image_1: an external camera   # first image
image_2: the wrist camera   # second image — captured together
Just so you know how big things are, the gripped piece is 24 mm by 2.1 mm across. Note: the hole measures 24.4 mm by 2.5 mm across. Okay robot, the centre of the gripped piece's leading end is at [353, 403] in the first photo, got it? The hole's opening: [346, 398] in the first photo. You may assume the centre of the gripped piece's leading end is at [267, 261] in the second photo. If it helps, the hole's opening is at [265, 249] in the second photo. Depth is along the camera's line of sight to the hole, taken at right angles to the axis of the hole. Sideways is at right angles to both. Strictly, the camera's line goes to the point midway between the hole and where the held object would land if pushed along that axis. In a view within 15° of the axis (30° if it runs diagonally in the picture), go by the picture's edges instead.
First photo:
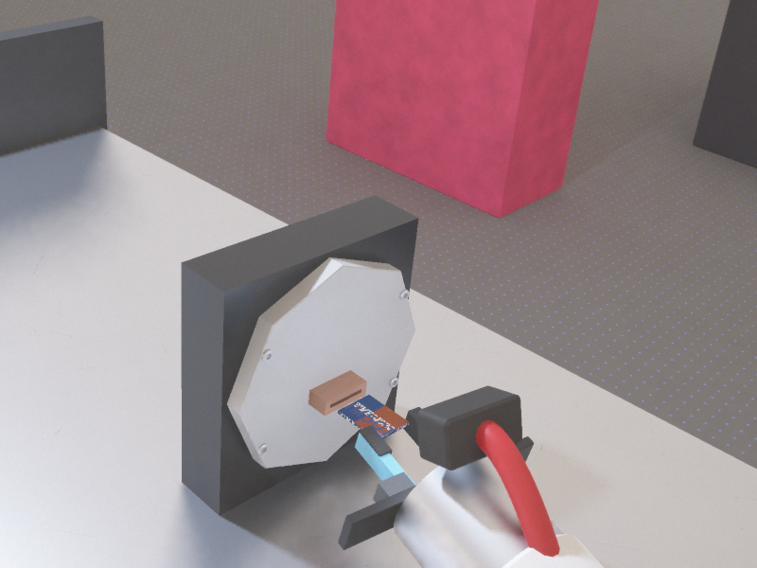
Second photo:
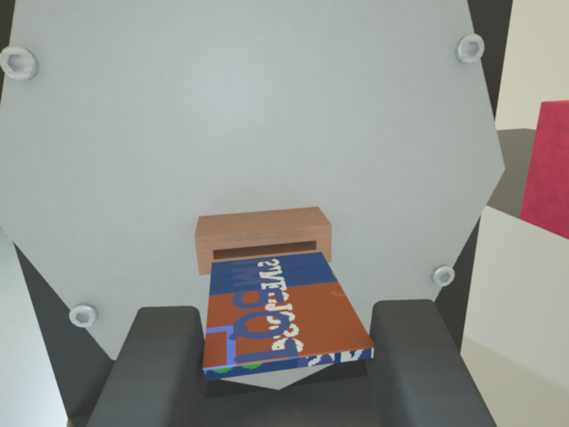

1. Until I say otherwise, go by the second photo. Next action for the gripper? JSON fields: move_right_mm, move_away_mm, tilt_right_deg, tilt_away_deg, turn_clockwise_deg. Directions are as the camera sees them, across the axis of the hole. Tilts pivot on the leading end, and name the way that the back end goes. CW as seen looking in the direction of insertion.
{"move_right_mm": 0.1, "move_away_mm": 0.1, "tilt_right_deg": 0, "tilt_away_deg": 0, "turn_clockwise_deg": 0}
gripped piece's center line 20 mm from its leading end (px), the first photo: [378, 421]
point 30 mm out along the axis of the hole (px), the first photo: [383, 424]
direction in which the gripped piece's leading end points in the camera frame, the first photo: [-0.70, -0.41, 0.58]
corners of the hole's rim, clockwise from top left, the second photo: [212, 250], [316, 240], [316, 249], [213, 259]
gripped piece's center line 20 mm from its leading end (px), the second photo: [279, 313]
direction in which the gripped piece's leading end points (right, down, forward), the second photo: [-0.14, -0.32, 0.94]
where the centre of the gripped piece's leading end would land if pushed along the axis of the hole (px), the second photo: [265, 249]
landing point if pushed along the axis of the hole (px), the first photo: [346, 398]
